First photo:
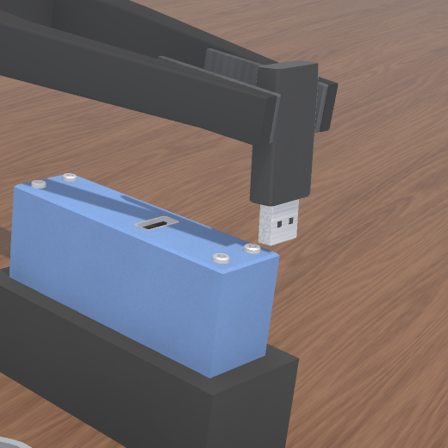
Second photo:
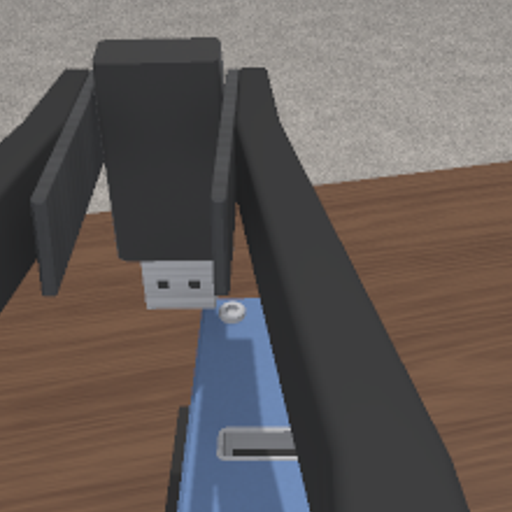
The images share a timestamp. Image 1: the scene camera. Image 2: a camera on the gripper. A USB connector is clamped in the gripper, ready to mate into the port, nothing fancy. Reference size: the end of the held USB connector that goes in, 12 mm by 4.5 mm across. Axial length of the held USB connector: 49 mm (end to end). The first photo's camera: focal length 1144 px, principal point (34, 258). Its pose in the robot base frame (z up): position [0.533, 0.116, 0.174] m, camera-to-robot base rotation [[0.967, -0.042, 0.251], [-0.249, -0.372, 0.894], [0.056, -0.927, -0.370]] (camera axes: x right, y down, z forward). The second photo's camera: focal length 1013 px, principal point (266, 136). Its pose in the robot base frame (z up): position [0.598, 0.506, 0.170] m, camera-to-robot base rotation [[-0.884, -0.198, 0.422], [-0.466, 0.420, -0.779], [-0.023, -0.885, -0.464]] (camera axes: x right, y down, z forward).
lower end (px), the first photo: (277, 240)
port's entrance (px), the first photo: (156, 223)
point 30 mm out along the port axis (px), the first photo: (166, 123)
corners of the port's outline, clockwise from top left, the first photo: (135, 224), (164, 216), (177, 221), (148, 229)
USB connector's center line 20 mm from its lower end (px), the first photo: (281, 170)
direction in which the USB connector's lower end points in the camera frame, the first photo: [0.00, 0.95, 0.30]
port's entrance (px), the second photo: (265, 443)
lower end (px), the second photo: (182, 300)
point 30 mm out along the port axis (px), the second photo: (260, 274)
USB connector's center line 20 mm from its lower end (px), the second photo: (173, 208)
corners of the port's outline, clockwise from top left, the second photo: (223, 431), (308, 431), (308, 456), (222, 456)
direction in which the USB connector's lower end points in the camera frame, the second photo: [0.03, 0.84, 0.55]
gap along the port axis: 2 mm
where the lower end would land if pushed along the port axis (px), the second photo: (183, 308)
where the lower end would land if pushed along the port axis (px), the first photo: (276, 246)

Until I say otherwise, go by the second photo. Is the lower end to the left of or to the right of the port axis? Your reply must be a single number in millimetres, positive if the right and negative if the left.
-12

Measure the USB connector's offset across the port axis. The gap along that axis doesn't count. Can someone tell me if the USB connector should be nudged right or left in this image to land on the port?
It should be nudged right.

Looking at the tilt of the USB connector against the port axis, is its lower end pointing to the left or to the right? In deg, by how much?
right, 1°

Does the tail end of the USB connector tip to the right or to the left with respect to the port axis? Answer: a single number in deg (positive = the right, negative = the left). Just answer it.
-1

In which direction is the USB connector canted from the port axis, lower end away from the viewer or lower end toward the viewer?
away

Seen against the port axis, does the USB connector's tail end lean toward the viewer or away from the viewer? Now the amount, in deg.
toward, 6°

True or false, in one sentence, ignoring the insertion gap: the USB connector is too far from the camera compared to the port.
True, it is too far from the camera.
